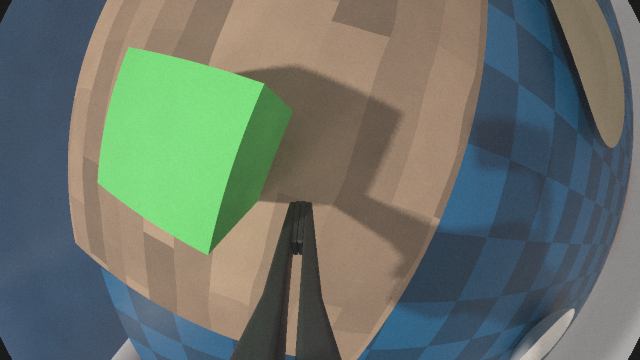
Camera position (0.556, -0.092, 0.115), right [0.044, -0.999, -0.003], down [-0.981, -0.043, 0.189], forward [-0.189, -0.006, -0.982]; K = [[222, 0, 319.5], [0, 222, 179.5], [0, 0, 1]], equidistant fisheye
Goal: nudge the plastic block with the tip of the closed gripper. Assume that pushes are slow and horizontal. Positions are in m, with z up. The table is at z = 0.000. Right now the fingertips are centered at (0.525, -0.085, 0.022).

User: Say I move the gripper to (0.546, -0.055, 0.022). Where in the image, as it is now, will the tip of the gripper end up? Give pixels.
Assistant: (235, 159)

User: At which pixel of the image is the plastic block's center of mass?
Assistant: (199, 139)

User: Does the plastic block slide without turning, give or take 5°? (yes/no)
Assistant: yes
